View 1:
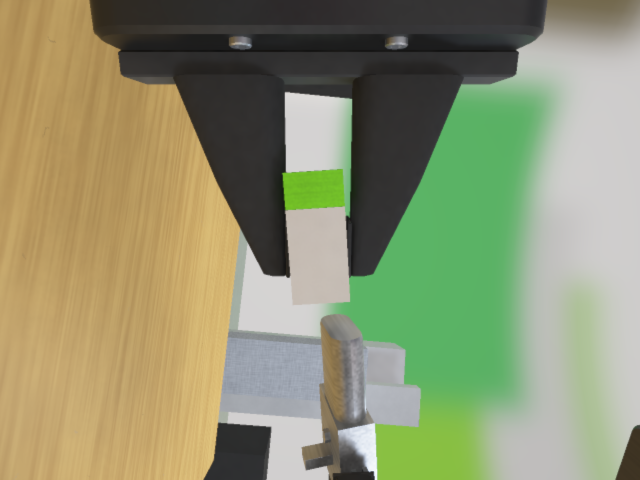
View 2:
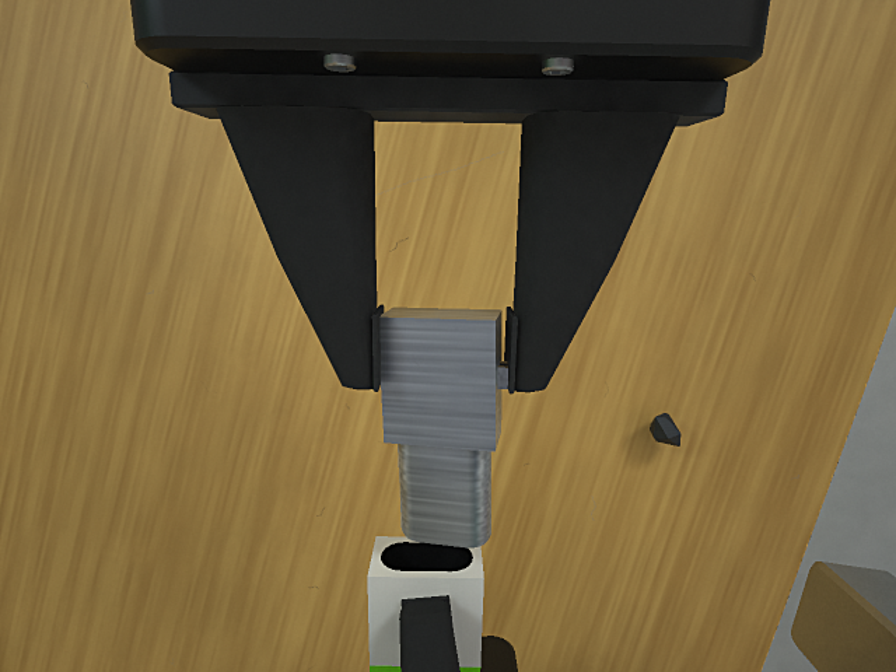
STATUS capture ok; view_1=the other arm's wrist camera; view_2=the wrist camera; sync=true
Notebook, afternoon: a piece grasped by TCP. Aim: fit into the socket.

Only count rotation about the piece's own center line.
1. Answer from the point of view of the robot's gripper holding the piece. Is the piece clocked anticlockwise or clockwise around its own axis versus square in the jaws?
clockwise
